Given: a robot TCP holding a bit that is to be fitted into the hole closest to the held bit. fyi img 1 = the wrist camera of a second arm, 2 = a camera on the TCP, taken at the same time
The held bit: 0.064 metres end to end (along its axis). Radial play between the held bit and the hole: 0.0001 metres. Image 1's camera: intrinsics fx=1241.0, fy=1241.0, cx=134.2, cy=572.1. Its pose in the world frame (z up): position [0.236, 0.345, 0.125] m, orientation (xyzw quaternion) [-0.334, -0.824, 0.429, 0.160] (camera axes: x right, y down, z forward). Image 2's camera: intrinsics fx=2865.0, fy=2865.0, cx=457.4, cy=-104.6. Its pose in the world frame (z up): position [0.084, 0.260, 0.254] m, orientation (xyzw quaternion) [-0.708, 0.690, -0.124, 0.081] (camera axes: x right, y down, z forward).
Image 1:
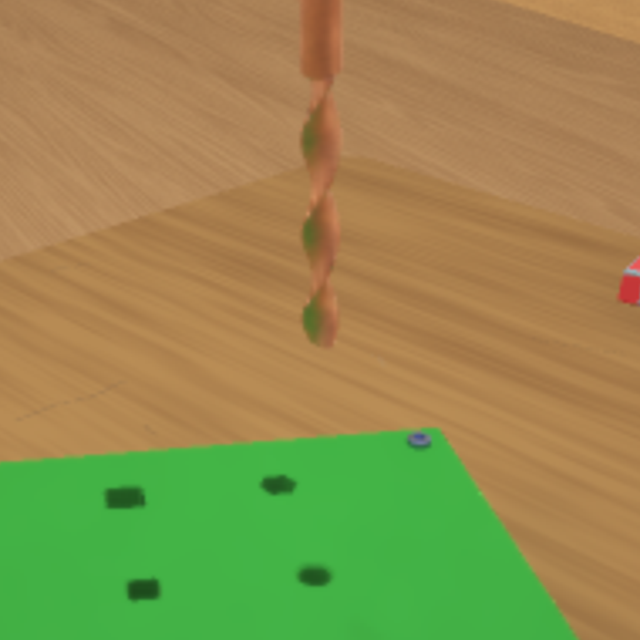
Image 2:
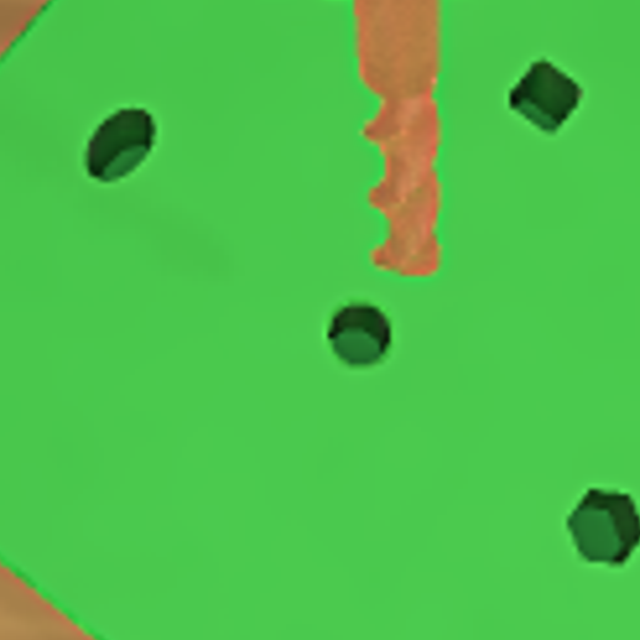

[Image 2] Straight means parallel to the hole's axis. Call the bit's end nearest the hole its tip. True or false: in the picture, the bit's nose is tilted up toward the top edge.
False
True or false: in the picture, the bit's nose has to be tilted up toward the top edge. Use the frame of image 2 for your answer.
True
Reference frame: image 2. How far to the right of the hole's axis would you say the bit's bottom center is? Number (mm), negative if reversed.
2.0
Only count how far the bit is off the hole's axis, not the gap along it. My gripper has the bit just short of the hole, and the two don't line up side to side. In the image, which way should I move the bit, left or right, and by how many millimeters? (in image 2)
Left, 2.0 mm
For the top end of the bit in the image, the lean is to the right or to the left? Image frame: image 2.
left
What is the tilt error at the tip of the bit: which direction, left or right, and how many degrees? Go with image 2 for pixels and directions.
Right, 3°
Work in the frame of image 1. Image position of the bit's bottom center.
(319, 340)
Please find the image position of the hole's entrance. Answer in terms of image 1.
(314, 574)
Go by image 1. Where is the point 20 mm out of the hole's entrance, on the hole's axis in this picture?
(323, 456)
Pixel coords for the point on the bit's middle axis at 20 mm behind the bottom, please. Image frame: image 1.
(320, 200)
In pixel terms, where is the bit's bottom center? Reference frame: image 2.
(405, 260)
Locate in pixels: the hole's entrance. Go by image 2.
(359, 333)
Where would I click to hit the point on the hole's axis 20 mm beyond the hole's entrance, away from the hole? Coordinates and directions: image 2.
(368, 296)
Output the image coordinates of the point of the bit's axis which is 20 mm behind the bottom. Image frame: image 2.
(402, 158)
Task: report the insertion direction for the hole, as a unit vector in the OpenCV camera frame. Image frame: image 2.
[-0.06, 0.29, 0.96]
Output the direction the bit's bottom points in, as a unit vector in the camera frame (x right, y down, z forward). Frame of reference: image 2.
[-0.01, 0.44, 0.90]
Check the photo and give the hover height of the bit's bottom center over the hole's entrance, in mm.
36.7
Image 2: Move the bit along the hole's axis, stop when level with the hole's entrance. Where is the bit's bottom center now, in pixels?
(384, 333)
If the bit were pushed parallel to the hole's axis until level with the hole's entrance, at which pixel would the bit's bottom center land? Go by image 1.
(304, 568)
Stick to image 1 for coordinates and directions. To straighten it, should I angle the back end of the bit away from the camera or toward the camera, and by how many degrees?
Away from the camera, 9 degrees
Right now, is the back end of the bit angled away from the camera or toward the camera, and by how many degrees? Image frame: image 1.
Toward the camera, 9 degrees
